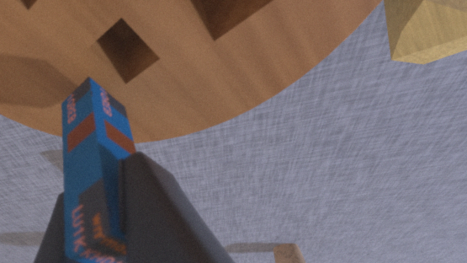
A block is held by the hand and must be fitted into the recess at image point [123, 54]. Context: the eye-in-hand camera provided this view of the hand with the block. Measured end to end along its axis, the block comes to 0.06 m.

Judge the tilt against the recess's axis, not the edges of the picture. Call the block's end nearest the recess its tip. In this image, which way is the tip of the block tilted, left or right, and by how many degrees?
Left, 6.5 degrees
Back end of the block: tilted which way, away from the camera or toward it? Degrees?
Toward the camera, 8.3°
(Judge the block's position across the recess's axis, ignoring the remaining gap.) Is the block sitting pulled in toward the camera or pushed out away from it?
Pushed out away from the camera, 14.7 mm.
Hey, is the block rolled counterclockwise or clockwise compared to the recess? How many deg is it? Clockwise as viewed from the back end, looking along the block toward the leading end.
0.0 degrees
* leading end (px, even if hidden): [93, 103]
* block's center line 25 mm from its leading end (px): [100, 151]
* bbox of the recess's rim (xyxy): [86, 17, 160, 84]
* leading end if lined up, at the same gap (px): [124, 68]
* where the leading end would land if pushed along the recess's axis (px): [94, 89]
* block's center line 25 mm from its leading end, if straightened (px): [91, 160]
